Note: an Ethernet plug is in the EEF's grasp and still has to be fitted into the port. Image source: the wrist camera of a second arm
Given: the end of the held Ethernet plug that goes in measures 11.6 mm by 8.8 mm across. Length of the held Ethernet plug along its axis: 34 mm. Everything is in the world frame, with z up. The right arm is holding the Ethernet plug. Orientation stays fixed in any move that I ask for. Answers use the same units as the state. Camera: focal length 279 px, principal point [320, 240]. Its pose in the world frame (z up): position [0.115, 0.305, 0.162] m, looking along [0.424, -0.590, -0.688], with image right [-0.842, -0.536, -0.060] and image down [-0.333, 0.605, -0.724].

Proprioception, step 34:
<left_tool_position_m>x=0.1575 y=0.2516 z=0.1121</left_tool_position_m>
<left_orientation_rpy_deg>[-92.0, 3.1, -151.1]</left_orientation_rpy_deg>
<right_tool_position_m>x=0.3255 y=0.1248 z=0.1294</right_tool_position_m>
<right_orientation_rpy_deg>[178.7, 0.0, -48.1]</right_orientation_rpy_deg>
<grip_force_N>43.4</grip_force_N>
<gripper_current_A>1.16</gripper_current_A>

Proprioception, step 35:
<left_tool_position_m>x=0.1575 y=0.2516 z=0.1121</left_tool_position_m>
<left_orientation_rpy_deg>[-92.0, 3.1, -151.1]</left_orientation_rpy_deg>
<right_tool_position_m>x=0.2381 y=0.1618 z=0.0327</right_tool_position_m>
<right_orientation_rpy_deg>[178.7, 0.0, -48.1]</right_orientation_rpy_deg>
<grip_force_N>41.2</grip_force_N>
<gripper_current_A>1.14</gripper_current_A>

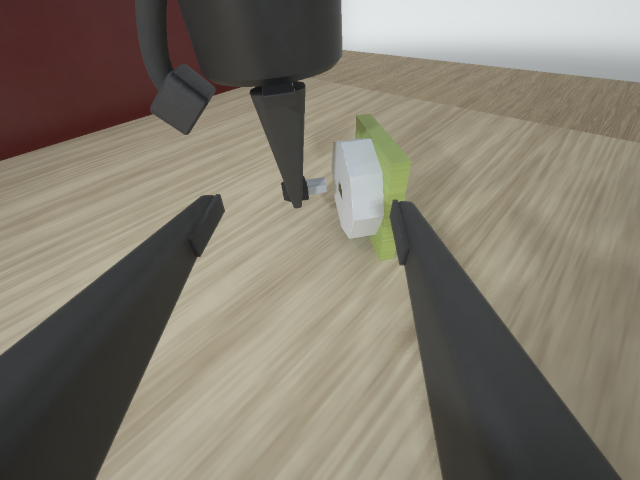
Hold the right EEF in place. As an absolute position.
x=0.2381 y=0.1618 z=0.0327

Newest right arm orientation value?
[178.7, 0.0, -48.1]
